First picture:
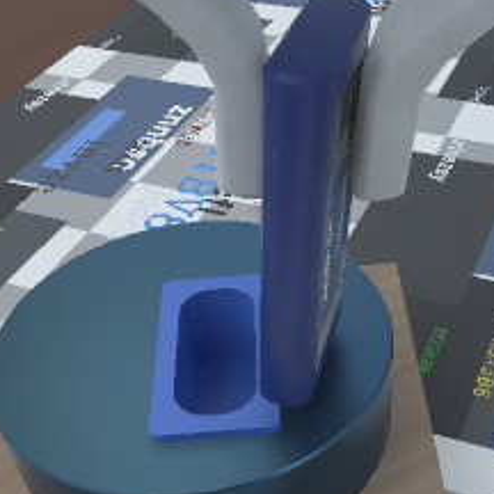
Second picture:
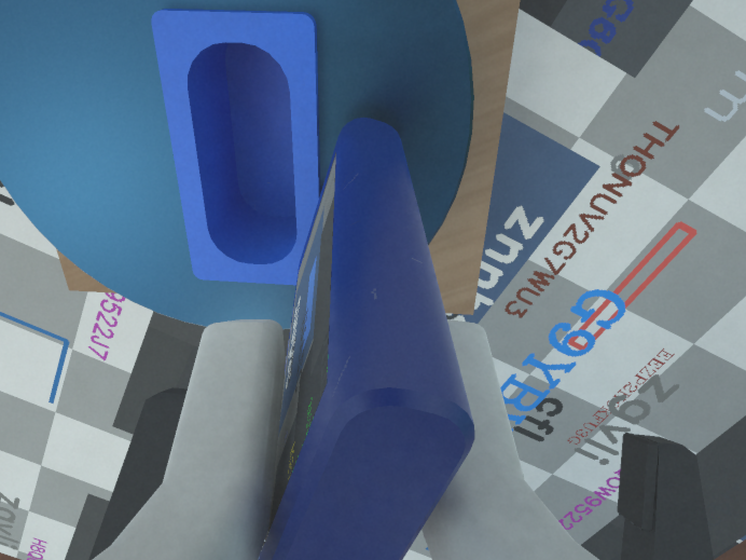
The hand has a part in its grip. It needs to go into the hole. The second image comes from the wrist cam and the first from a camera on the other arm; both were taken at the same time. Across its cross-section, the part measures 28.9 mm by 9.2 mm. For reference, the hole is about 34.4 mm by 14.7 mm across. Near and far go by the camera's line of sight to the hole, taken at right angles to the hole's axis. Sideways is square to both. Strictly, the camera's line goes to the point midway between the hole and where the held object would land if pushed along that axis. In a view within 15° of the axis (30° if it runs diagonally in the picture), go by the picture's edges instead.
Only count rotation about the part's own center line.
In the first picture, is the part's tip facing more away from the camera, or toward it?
Away

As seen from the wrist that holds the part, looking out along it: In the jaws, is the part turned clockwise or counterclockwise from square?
Clockwise

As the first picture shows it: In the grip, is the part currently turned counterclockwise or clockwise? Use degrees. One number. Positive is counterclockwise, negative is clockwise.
-17
